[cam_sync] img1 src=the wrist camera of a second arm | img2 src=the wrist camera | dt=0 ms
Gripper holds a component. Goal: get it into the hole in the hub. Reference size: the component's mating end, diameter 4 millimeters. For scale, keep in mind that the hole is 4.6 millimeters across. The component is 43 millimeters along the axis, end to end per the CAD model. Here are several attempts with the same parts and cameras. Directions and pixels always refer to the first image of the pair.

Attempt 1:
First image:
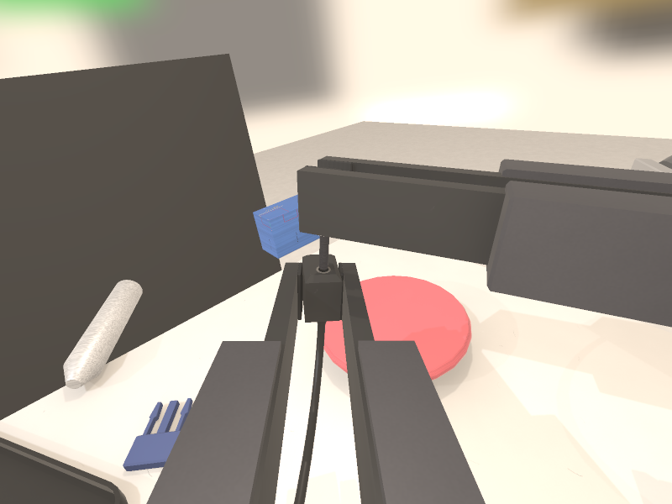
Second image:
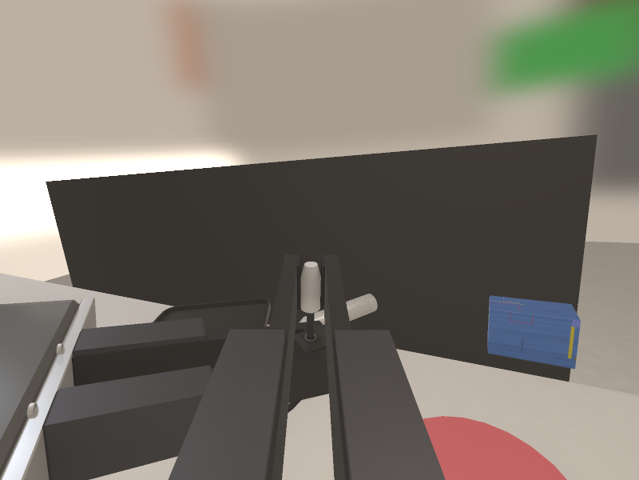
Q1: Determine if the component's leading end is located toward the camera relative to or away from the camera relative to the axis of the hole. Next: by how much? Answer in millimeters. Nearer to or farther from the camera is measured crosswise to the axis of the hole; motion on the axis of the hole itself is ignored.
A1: 0.0 mm

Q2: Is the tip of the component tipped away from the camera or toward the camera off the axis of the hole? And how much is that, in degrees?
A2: 0°
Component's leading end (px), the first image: (323, 268)
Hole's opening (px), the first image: (323, 269)

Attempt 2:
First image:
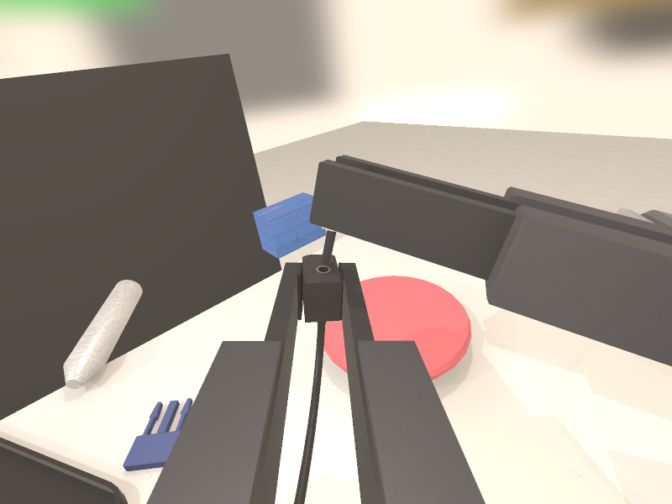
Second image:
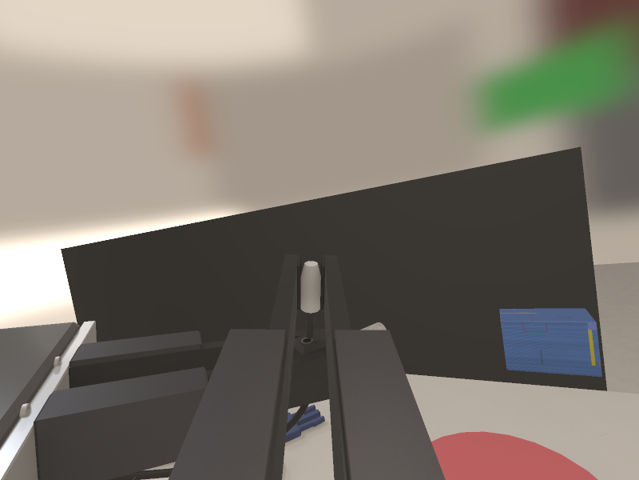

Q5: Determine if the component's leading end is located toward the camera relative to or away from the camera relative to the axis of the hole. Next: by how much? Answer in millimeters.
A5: Away, 1.7 mm

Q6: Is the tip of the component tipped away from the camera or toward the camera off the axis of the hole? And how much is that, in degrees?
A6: Toward, 2°
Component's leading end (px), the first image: (325, 264)
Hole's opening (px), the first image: (323, 269)

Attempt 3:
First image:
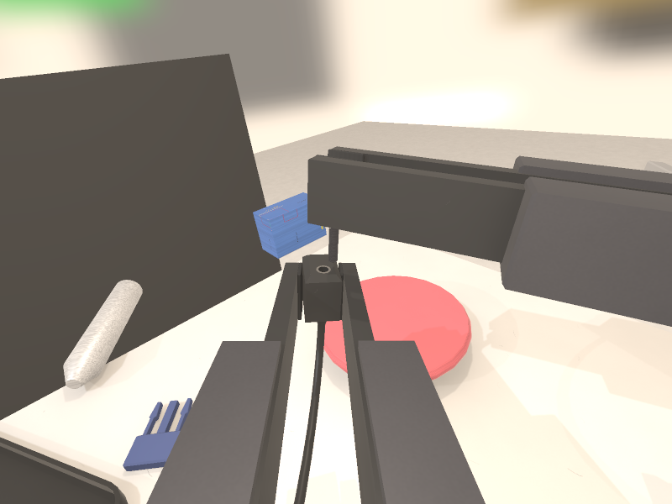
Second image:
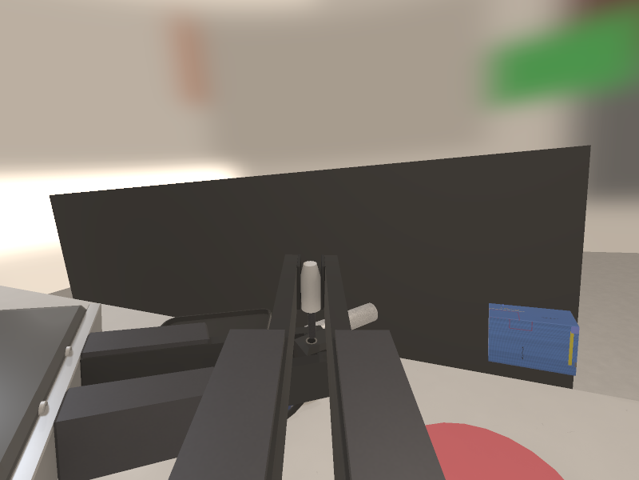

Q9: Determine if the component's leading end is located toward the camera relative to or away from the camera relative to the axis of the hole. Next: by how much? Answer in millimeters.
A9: Toward, 1.1 mm

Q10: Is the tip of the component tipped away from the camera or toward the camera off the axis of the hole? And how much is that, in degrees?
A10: Away, 2°
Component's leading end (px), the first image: (332, 260)
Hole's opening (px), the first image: (323, 269)

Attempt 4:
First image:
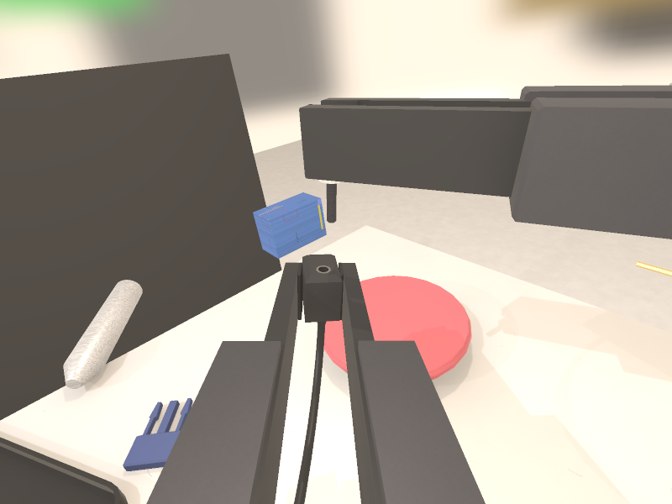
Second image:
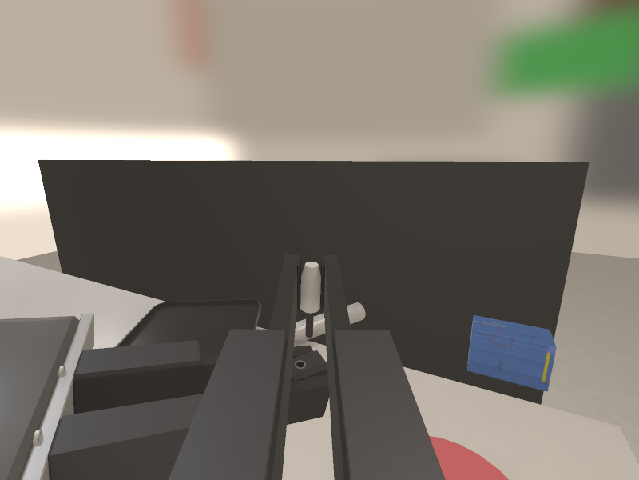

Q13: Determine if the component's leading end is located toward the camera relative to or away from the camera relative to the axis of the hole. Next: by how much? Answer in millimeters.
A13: Away, 2.6 mm

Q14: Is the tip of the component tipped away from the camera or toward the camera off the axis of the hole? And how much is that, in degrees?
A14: Away, 2°
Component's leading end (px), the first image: (331, 221)
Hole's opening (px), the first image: (323, 269)

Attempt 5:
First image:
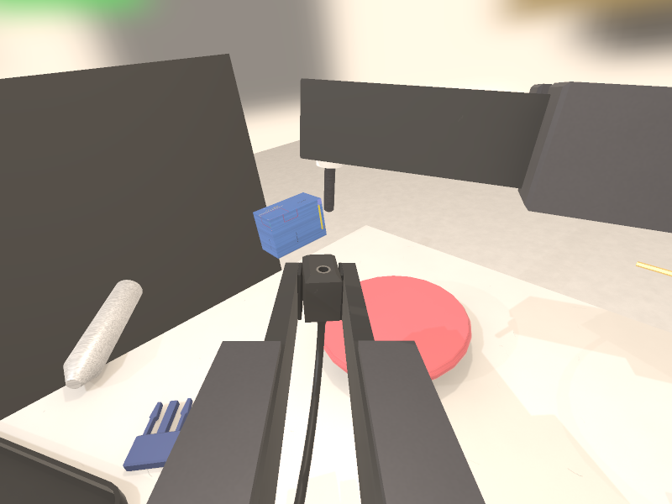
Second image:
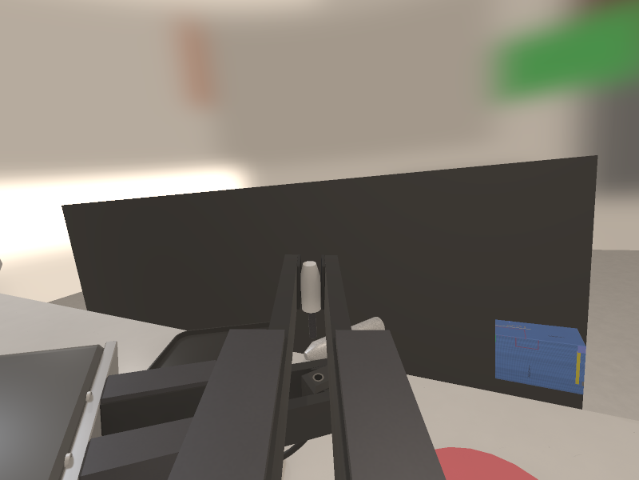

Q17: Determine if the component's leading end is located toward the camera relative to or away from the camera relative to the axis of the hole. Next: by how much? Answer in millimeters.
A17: Toward, 3.2 mm

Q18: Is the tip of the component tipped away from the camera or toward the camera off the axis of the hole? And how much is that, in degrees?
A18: Away, 2°
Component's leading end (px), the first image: (328, 210)
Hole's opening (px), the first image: (323, 269)

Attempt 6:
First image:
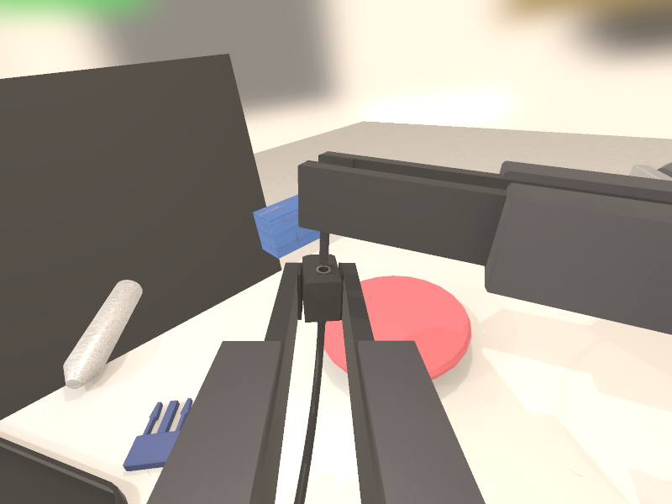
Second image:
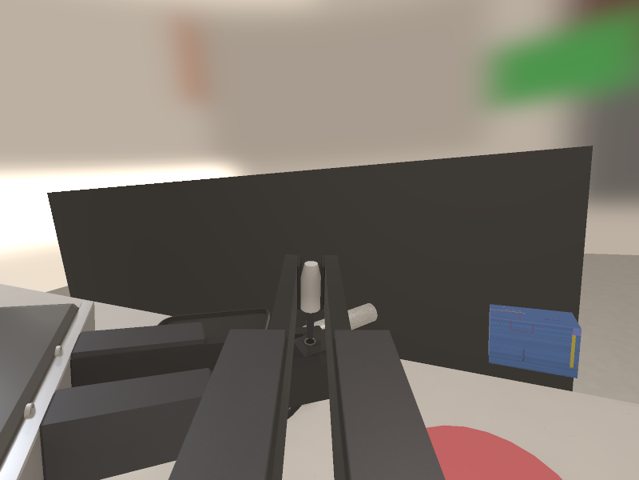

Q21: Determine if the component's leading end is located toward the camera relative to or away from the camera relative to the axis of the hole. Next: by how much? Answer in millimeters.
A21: 0.0 mm

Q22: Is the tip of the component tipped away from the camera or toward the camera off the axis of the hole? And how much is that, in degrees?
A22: 0°
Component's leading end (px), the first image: (323, 264)
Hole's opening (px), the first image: (323, 269)
